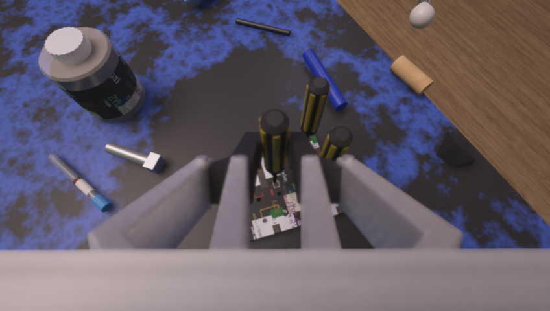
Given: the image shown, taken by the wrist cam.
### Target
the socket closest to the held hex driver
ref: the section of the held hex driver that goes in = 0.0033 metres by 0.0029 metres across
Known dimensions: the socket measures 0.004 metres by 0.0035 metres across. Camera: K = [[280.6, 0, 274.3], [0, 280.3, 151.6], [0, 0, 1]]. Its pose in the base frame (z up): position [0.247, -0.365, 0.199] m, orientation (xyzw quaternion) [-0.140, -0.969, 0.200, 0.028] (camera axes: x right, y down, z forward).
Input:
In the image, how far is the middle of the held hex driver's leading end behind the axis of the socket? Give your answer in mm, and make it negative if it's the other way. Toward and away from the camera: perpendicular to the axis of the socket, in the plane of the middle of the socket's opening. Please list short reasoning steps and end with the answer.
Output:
Lower end at (274, 181), socket at (279, 193)
Gap along the axis ≈ 29.2 mm
Pushed straight in, it lands at (274, 190)
Its miss has a component of 2.6 px away from the viewer
Scale that way ≈ 1.07 px/mm
Offset = 2.6 / 1.07 = 2.4 mm
Answer: 2.4
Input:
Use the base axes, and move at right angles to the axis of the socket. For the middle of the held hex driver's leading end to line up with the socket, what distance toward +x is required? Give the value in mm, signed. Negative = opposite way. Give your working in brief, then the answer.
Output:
Move to the right ≈ 4.0 mm, along [-0.95, 0.31, 0.00]
Move away from the viewer ≈ -2.4 mm, along [-0.31, -0.95, 0.00]
x: 4.0 × -0.95 + -2.4 × -0.31 = -3.1 mm
Answer: -3.1
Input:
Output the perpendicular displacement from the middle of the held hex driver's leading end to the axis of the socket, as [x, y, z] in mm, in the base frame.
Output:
[-3.1, 3.5, 0.0]
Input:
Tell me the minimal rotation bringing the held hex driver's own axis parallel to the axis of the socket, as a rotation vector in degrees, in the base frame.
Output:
[0, 0, 0]
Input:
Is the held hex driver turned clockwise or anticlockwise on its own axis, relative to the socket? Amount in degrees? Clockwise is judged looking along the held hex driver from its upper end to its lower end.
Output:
Unclear from this view: somewhere between 46° clockwise and 19° anticlockwise. I'd look again from closer, or from another side.
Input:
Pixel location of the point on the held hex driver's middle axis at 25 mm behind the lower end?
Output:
(274, 171)
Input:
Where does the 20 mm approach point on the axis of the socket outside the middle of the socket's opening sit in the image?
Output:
(279, 187)
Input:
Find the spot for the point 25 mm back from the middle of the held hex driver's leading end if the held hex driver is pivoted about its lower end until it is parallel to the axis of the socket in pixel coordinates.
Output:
(274, 171)
